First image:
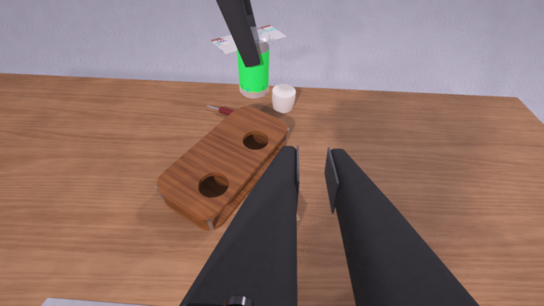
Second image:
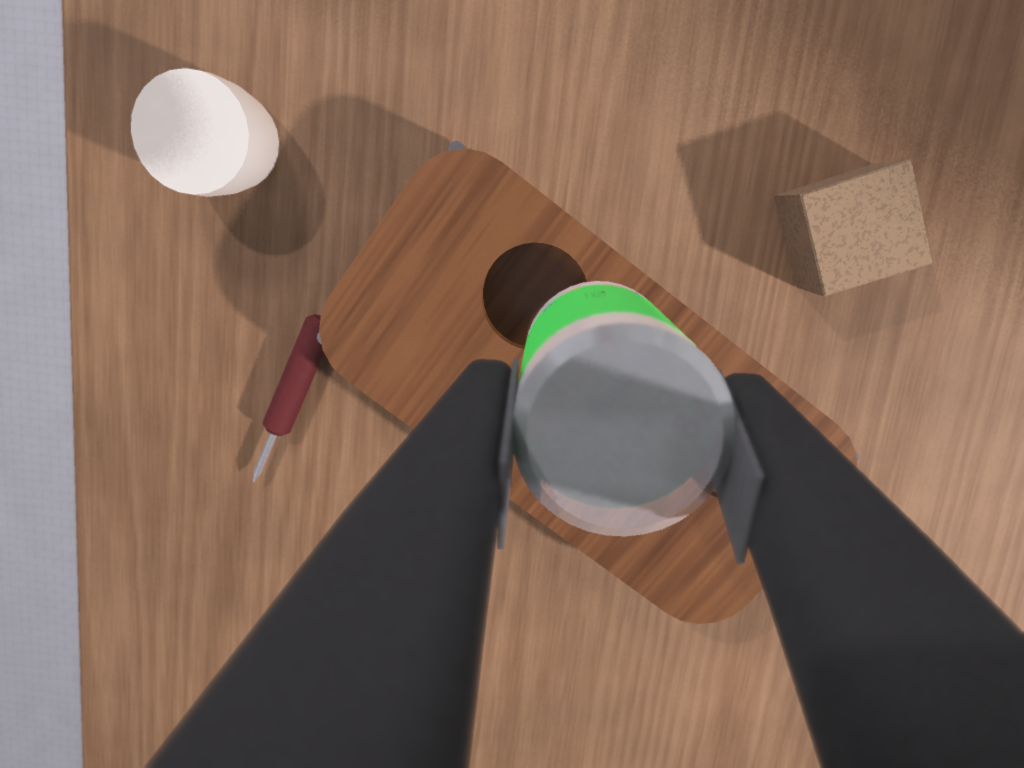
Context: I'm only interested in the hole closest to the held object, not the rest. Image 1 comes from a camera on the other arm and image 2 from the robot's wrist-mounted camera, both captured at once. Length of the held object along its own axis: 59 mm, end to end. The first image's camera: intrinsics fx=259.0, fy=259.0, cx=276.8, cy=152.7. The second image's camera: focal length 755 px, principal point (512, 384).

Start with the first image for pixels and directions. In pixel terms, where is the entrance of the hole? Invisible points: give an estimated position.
(255, 140)

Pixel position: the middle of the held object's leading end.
(254, 91)

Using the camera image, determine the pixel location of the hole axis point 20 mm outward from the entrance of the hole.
(255, 129)

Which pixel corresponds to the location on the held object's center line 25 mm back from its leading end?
(253, 69)

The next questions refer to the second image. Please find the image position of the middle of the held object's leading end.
(596, 351)

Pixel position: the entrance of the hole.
(535, 297)

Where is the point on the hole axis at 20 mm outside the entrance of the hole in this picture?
(533, 305)

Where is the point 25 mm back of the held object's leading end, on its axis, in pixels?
(605, 379)

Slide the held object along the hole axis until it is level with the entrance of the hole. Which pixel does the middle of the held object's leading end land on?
(580, 300)

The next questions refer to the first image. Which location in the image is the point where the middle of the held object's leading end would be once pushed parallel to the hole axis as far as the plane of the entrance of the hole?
(255, 148)

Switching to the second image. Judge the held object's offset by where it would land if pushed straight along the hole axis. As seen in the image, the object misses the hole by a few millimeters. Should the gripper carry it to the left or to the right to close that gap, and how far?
To the left, 14.3 mm

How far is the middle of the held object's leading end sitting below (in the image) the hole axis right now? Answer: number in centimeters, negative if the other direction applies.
0.08
